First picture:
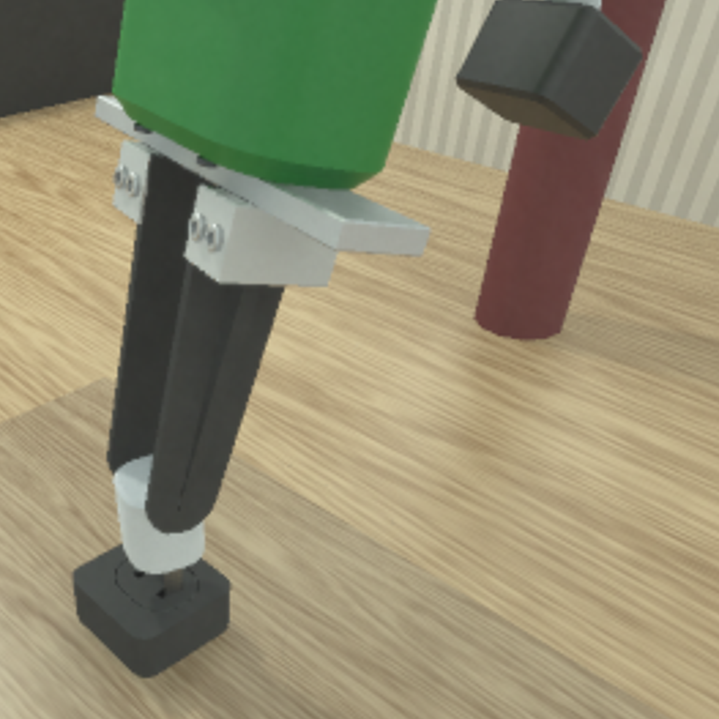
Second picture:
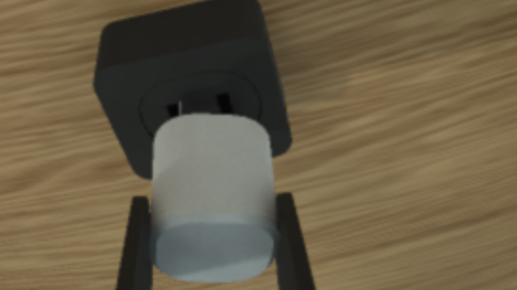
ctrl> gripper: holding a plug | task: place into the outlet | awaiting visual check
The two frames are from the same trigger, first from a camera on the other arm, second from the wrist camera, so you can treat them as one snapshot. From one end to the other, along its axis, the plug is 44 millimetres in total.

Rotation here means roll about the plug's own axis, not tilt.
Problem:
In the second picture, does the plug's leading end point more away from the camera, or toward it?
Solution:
away
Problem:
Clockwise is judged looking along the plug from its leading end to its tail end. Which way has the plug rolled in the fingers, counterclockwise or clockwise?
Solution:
counterclockwise
